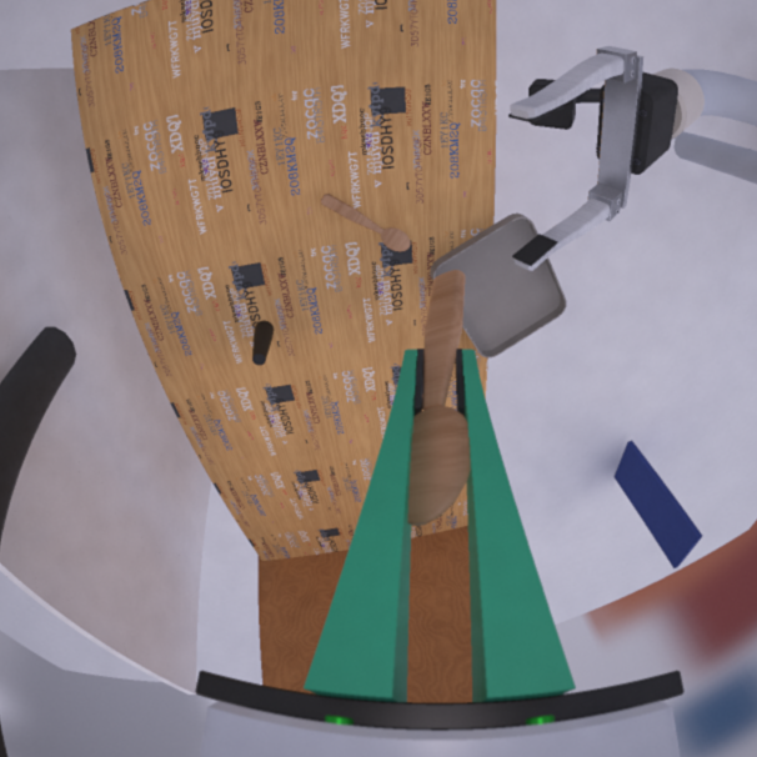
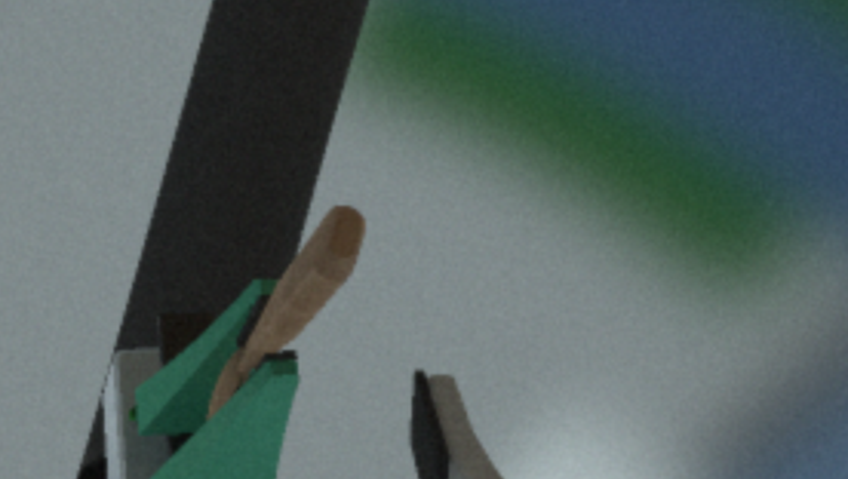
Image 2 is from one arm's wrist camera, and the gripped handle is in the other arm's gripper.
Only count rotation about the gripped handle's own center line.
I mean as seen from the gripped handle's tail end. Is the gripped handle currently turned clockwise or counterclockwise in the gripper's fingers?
Counterclockwise
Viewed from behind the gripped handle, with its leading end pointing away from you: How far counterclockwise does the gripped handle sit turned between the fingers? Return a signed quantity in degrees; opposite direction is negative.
24
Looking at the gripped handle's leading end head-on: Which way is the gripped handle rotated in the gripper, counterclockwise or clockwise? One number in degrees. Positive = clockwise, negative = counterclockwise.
24
